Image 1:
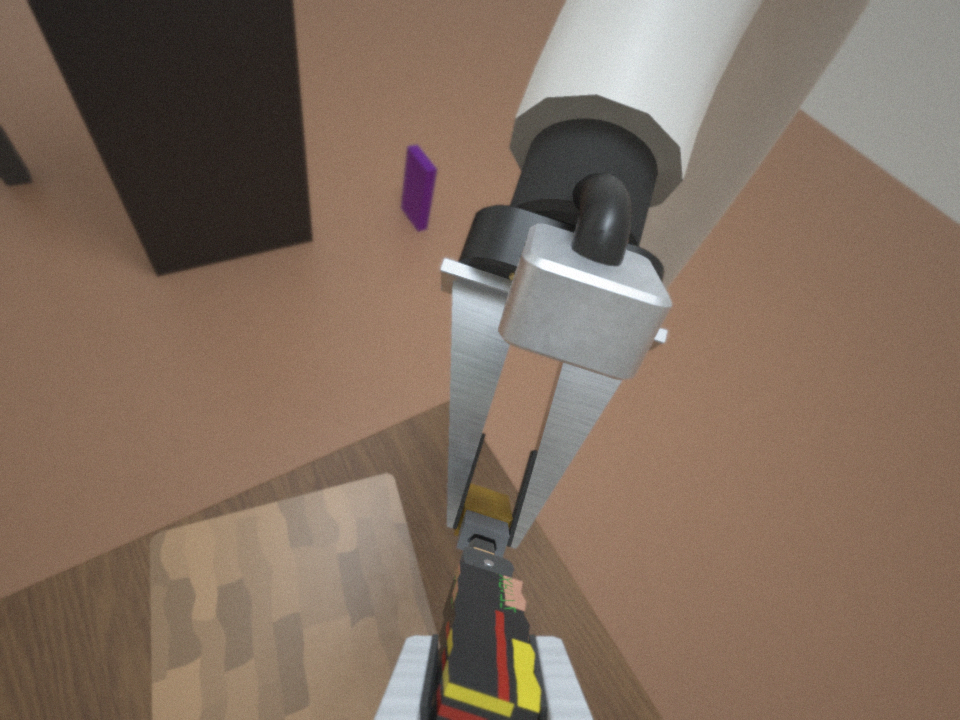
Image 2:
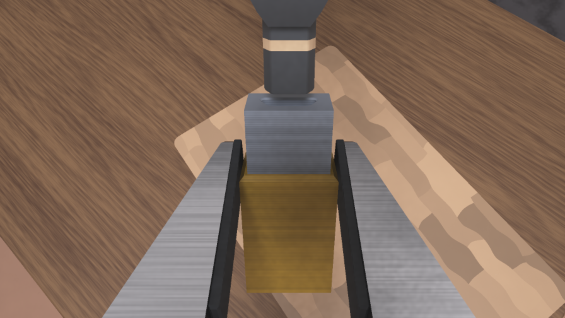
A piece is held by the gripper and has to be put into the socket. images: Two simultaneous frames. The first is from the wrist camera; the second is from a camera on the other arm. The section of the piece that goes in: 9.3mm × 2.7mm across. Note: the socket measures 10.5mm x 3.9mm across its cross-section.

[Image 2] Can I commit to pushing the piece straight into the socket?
Yes. It's lined up and straight, so guide it straight in.
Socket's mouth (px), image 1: [483, 542]
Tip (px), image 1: [482, 544]
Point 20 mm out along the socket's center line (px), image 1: [482, 569]
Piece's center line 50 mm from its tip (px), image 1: [482, 631]
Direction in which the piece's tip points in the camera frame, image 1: [0.01, -0.02, 1.00]
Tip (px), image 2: [289, 91]
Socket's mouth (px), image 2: [288, 101]
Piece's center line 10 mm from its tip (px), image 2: [289, 36]
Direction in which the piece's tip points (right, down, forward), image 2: [0.00, 0.88, 0.47]
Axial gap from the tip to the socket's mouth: 2 mm
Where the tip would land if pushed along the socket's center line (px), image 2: [289, 101]
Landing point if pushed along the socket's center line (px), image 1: [482, 541]
